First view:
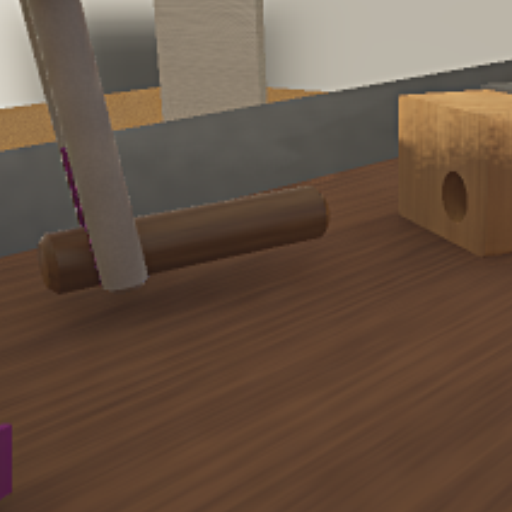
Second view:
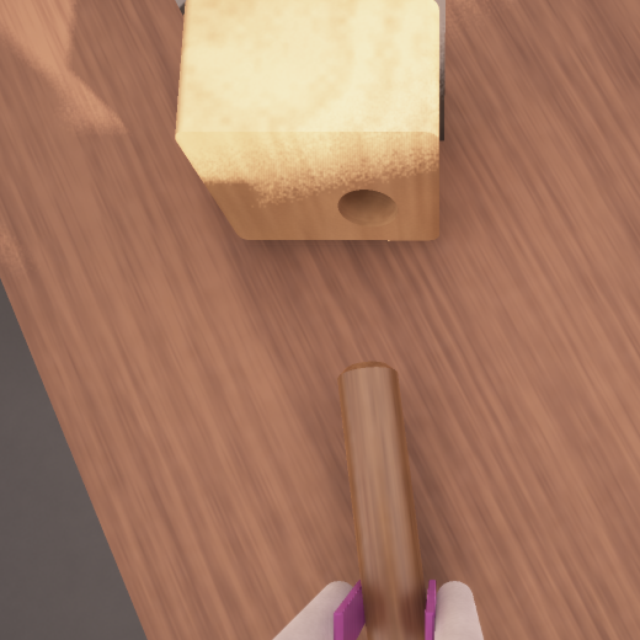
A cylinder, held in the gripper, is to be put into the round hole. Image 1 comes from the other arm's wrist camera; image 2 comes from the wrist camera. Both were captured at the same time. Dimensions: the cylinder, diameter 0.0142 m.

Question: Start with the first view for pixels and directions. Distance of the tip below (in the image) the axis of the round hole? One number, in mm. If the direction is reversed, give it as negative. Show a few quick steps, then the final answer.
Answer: Tip at (320, 210), round hole at (454, 197)
Gap along the axis ≈ 41.4 mm
Pushed straight in, it lands at (455, 194)
Its miss has a component of 2.4 px up in the image
Scale that way ≈ 3.49 px/mm
Offset = 2.4 / 3.49 = 0.7 mm
Final answer: -0.7
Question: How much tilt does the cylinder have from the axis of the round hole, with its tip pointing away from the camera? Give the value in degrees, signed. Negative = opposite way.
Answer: 7
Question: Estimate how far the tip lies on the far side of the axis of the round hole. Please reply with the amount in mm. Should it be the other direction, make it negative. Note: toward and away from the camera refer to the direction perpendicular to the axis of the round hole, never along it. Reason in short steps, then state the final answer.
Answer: The first view: tip at (320, 210), round hole at (454, 197)
The second view: tip at (366, 368), round hole at (368, 209)
Let g be the gap along the axis, d the offset away from the first view's camera, and s the offset downward in the first view
s ≈ -0.7 mm
In the first view it looks 35.8 mm out along the axis: 0.87 g + 0.48 d = 35.8
In the second view it looks 0.4 mm across the axis (right is positive): -0.92 d + 0.4 s = 0.4
Solving: g = 41.6 mm, d = -0.7 mm
Final answer: -0.7
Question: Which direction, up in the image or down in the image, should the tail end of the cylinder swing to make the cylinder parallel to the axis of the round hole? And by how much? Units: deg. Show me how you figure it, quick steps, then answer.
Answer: Tip at (320, 210)
50 mm back along its center line: (136, 247)
If it were straight, that would be at (128, 233)
The difference has a component of 14.6 px down in the image
At about 4.15 px/mm, that's 14.6 / 4.15 = 3.5 mm
Its tail end leans asin(3.5 / 50) = 4° that way, so its tip points up in the image
Final answer: up, 4°
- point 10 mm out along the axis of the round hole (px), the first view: (423, 200)
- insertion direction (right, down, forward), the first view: [0.91, -0.13, 0.40]
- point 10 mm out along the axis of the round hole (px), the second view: (367, 246)
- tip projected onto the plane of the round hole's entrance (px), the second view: (370, 207)
